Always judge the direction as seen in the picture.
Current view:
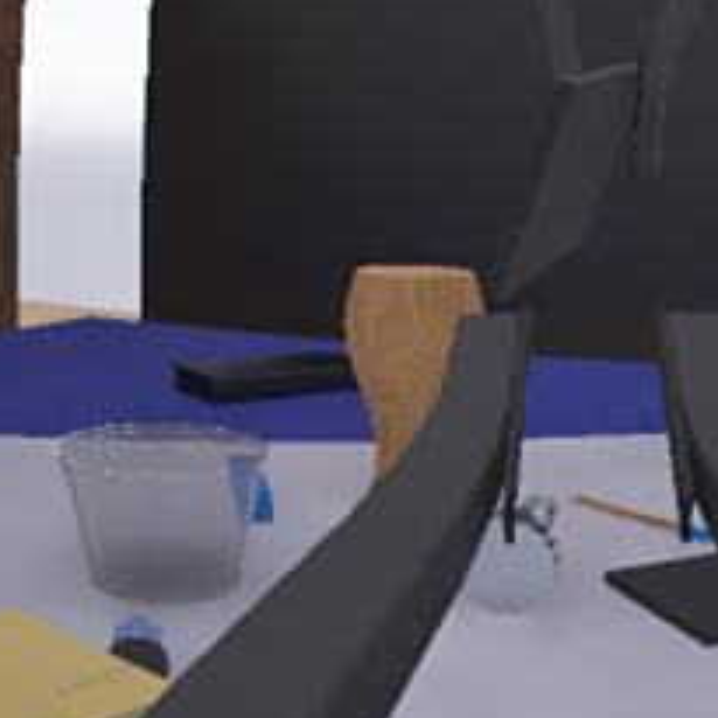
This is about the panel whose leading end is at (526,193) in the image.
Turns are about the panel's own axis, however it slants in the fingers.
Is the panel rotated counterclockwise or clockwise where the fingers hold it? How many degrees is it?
Clockwise, 22.4°
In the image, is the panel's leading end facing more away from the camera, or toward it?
Toward
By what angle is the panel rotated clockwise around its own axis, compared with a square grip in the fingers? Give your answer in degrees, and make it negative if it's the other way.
22.4
